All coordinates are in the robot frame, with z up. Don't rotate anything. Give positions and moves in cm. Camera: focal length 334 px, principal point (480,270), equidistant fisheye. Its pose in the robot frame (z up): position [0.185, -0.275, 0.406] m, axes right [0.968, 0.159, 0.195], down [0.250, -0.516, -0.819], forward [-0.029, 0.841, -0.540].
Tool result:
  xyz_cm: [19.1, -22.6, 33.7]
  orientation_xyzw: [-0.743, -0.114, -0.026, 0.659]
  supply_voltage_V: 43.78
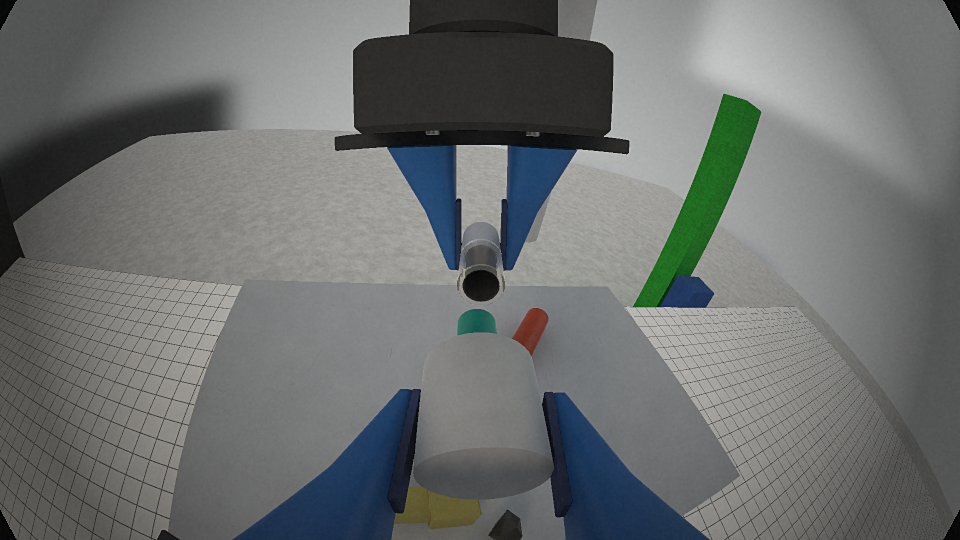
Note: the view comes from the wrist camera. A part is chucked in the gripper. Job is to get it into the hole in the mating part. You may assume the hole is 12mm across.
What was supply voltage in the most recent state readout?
43.78 V
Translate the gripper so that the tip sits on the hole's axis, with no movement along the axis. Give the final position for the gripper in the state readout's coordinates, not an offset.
[19.2, -22.6, 33.9]
